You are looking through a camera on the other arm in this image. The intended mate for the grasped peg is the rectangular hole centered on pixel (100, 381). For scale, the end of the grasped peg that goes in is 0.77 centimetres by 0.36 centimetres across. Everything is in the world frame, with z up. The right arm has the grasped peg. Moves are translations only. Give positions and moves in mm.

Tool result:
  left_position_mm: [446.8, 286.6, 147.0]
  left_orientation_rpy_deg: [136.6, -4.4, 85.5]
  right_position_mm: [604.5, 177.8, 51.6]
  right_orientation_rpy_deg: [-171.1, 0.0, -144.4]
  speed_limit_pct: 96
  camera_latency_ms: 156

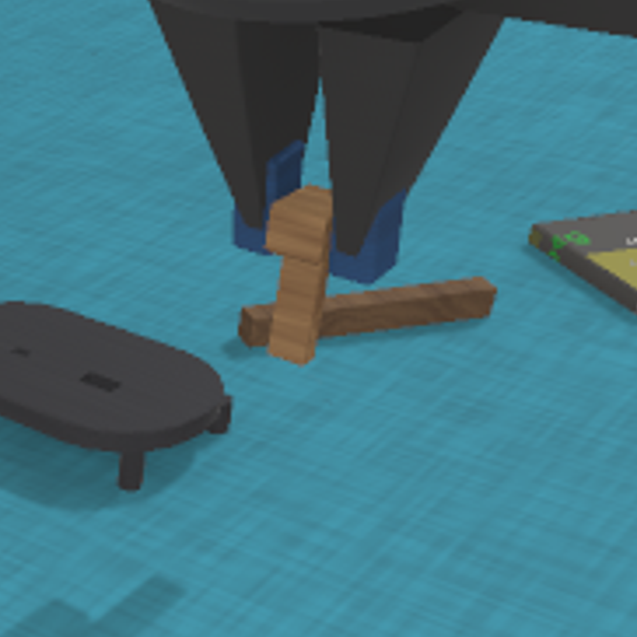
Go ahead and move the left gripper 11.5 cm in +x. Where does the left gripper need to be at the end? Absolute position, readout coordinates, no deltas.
[561.8, 286.6, 147.0]
